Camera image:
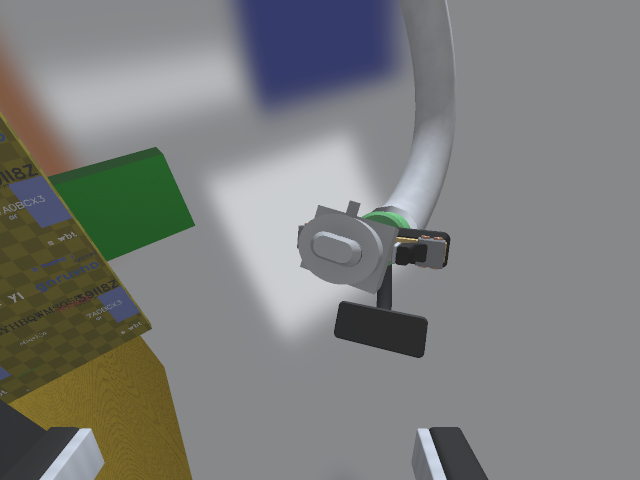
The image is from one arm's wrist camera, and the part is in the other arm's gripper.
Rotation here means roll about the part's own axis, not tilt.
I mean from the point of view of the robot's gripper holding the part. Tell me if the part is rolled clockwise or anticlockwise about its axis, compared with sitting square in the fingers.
Anticlockwise
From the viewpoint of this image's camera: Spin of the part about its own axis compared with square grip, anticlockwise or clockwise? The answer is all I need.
Clockwise
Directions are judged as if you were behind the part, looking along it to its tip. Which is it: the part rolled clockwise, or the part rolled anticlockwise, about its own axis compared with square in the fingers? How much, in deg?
Anticlockwise, 11°
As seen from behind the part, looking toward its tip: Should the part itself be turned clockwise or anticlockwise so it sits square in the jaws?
Clockwise
